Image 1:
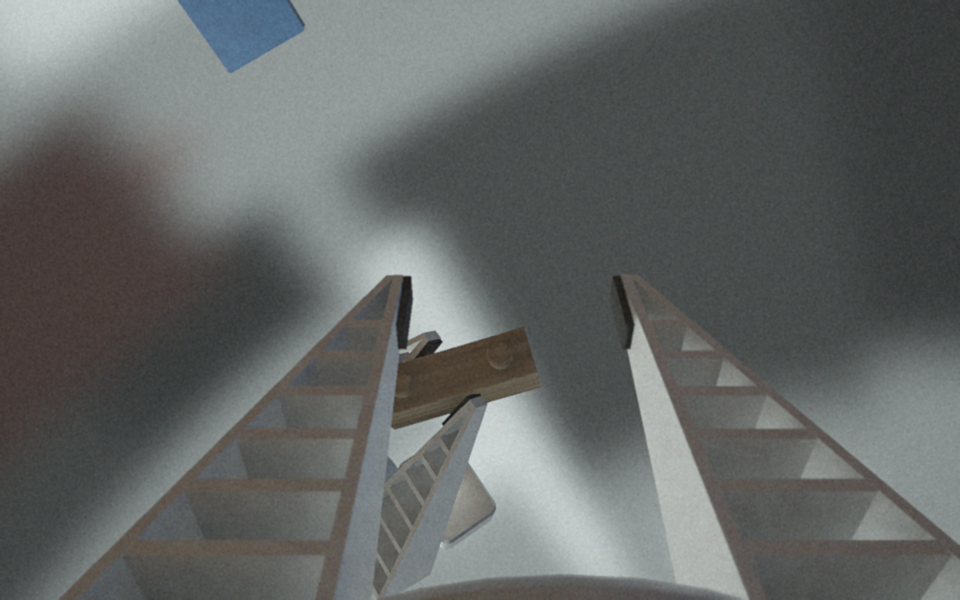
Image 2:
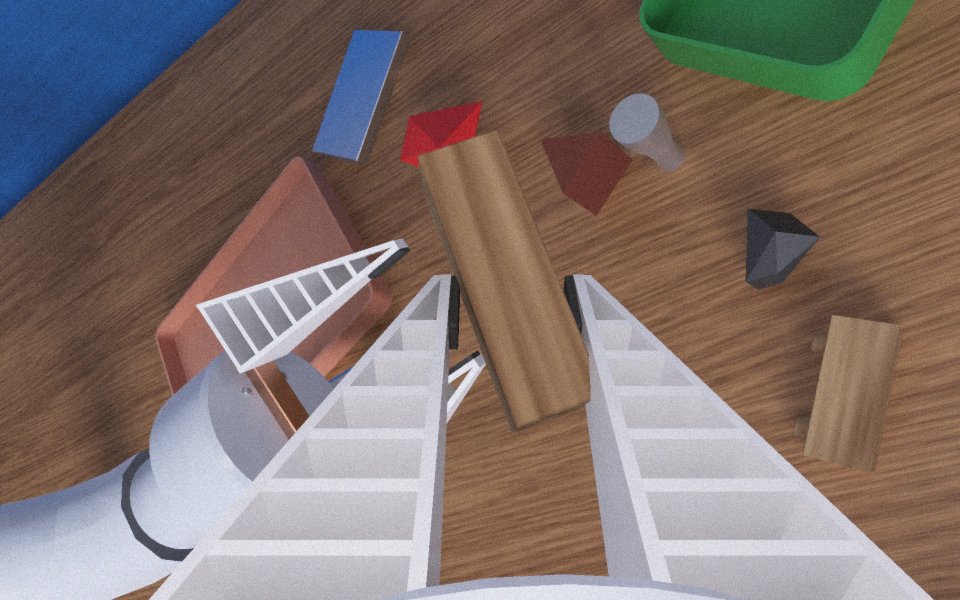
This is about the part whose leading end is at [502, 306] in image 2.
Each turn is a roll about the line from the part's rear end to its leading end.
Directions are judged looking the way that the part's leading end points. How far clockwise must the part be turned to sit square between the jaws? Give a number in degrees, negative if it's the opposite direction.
20
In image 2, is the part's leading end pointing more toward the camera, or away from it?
Away
